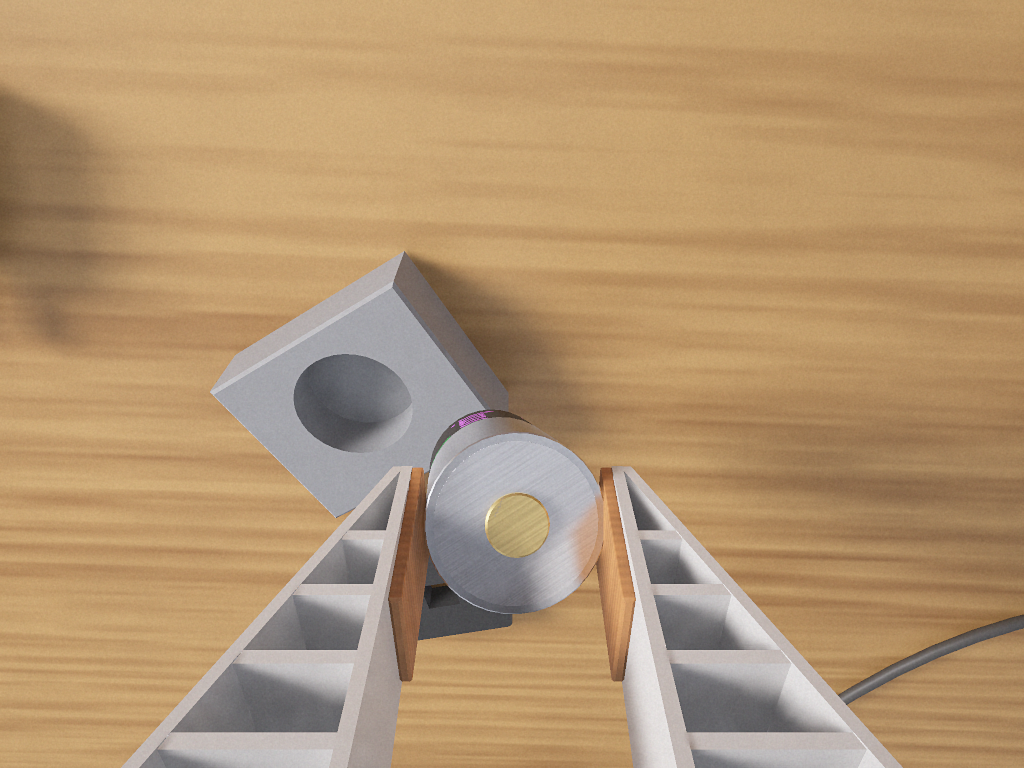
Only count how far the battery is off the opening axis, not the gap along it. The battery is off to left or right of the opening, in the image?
Right
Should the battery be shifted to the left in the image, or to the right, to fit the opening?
It should be shifted to the left.
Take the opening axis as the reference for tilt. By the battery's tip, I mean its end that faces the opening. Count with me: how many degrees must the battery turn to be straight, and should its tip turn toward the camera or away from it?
30.8 degrees, toward the camera.
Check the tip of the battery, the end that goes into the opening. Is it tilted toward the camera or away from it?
Away from it
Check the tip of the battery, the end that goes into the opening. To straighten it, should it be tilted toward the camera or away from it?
Toward the camera
